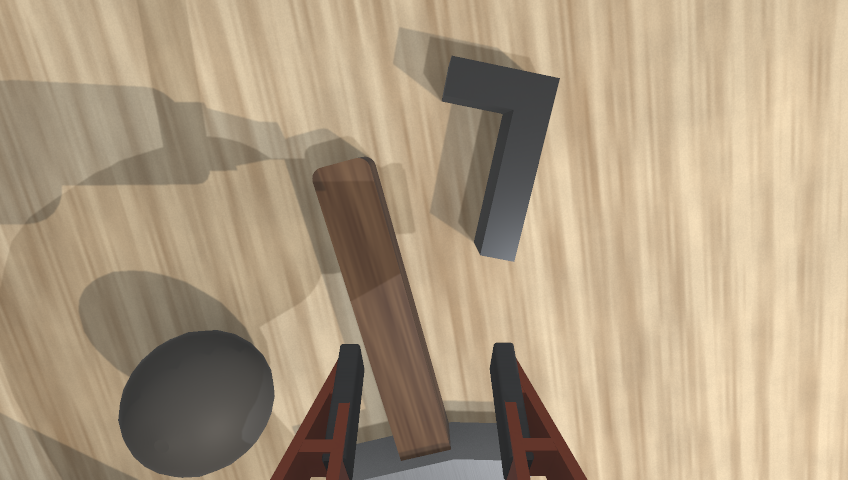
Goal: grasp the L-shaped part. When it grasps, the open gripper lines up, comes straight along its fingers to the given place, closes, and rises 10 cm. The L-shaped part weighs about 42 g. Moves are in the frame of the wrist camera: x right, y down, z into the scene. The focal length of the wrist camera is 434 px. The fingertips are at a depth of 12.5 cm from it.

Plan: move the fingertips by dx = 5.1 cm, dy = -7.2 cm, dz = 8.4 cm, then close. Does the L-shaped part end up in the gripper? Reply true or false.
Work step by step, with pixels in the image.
Open fingertips: (493, 160) and (570, 160)
Their height above the table: 0.3 cm
Way in: a finger hits the L-shaped part at (490, 209).
Answer: false

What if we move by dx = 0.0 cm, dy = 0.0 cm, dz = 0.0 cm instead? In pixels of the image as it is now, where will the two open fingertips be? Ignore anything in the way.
(362, 357) and (491, 356)

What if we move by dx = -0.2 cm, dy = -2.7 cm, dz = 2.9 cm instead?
(367, 259) and (472, 258)
